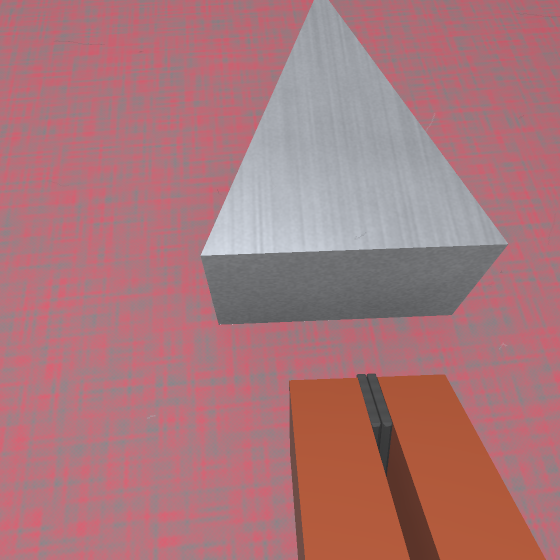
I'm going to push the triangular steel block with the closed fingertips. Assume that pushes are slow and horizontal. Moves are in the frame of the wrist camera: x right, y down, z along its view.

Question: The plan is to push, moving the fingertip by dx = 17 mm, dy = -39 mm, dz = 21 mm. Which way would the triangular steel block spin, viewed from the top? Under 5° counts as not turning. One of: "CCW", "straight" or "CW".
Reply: CCW

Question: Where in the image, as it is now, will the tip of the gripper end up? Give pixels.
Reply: (418, 226)

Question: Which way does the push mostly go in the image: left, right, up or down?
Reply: up

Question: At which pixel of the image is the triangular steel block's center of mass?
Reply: (332, 191)
